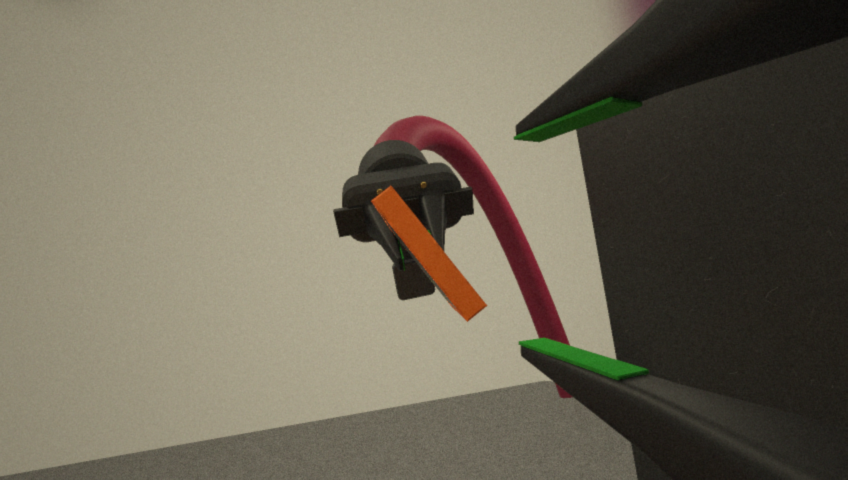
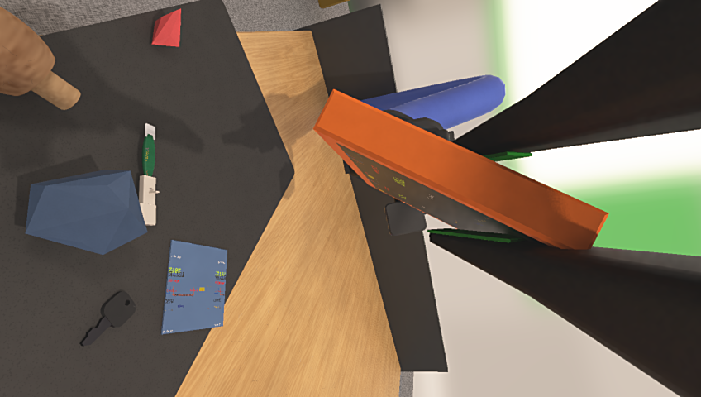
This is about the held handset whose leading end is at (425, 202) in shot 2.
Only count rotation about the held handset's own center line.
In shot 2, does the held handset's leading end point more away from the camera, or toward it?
Away

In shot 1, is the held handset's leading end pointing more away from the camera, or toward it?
Toward

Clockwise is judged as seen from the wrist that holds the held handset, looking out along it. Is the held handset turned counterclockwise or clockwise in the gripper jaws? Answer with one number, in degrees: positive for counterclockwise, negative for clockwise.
-28

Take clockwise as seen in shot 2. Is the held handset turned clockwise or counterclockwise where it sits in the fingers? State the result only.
Clockwise

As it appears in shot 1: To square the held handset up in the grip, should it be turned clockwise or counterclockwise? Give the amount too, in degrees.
Clockwise, 28 deg
